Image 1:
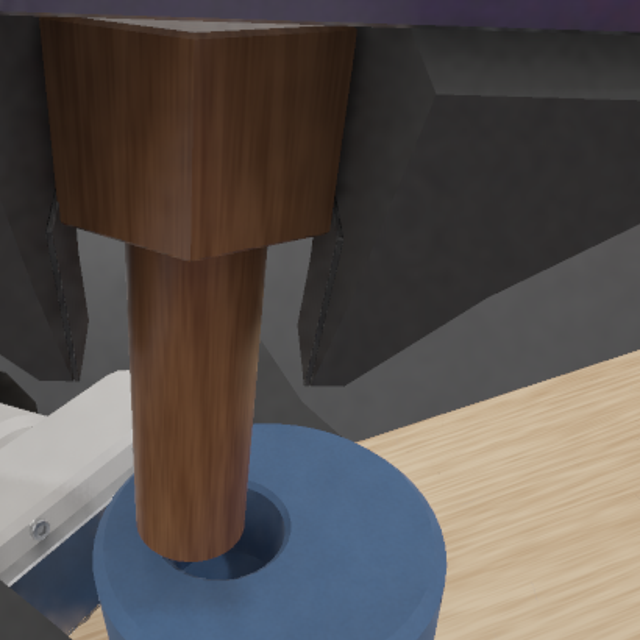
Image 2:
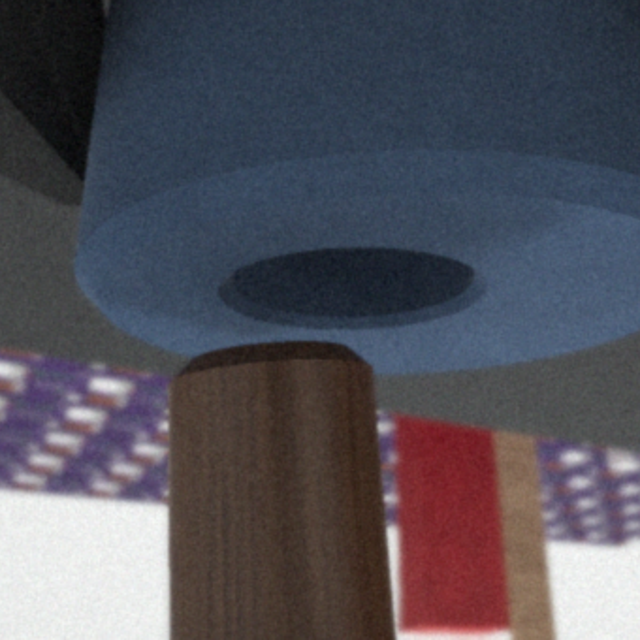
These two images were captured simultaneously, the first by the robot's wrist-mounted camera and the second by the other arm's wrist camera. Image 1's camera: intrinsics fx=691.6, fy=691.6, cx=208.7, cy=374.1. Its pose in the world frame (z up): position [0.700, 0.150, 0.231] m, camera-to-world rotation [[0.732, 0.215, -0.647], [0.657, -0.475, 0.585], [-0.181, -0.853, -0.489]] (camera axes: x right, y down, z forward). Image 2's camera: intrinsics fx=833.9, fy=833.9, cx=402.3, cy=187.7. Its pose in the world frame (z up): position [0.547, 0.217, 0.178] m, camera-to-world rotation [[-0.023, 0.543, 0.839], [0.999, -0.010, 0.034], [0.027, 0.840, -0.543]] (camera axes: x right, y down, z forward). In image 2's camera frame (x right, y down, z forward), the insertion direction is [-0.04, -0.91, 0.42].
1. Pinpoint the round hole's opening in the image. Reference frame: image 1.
(221, 524)

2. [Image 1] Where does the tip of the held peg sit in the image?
(190, 527)

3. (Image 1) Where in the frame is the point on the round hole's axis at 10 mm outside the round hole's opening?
(218, 486)

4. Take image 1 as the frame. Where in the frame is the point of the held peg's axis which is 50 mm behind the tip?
(195, 273)

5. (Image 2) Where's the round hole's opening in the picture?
(354, 294)

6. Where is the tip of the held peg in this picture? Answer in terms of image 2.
(271, 356)

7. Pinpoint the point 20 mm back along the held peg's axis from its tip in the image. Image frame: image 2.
(282, 587)

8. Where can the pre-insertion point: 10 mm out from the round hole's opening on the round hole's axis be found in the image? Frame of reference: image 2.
(355, 396)

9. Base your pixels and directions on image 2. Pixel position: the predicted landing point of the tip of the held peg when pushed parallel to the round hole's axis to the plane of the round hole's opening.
(273, 296)

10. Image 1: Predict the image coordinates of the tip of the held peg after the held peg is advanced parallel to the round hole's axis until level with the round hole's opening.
(193, 549)

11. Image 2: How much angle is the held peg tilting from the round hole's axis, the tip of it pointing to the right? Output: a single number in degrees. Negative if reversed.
-3.9

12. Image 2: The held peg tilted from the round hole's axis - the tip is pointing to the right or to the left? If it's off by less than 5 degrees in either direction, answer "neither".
neither

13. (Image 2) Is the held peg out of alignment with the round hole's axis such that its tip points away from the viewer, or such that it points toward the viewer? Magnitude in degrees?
toward, 3.8 degrees

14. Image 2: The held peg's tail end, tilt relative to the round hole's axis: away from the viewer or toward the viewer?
away

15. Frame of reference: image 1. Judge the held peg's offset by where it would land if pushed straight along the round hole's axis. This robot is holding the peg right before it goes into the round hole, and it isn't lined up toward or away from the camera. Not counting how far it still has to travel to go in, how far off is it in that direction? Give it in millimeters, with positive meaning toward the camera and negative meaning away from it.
+5.4 mm

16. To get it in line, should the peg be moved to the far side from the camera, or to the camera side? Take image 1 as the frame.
To the far side from the camera, 5.4 mm.

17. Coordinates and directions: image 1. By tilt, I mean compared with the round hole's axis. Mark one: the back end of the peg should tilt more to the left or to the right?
left

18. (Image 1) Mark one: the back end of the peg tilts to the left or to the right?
right
